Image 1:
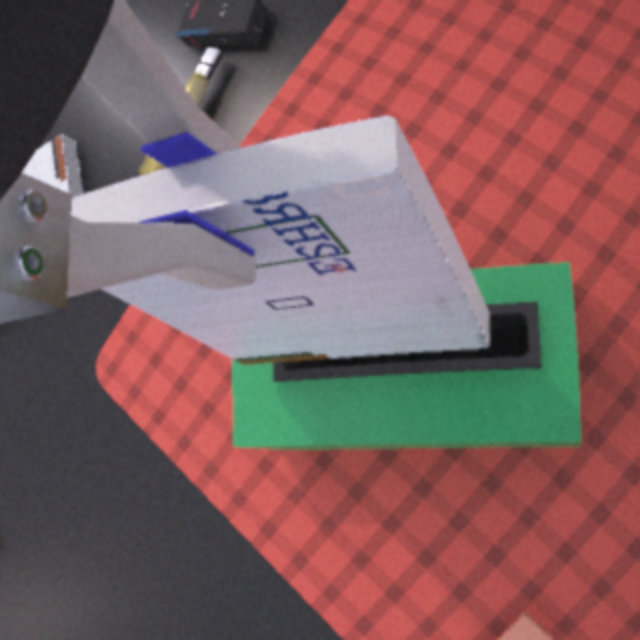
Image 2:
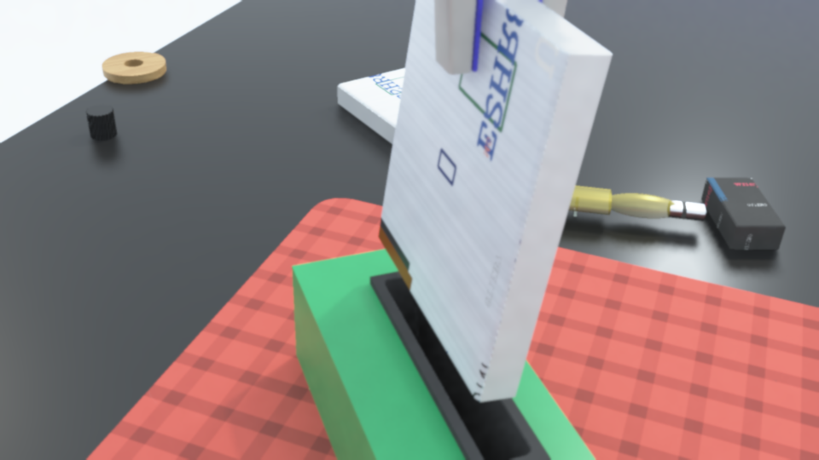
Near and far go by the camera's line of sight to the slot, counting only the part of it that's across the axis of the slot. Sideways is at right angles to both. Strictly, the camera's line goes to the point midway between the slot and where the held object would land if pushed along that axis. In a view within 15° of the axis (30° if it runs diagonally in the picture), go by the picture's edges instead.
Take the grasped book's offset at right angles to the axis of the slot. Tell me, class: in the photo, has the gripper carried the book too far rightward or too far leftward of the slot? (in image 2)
It has carried it too far leftward.
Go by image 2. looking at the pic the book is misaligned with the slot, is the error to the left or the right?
to the left
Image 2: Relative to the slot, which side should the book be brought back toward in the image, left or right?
Right
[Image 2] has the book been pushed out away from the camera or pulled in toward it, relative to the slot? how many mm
pushed out away from the camera, 10.0 mm
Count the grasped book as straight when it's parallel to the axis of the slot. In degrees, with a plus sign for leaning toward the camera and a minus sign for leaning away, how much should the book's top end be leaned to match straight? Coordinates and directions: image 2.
+3.3°
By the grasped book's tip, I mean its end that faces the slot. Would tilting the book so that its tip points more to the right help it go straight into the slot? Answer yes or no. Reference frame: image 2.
yes
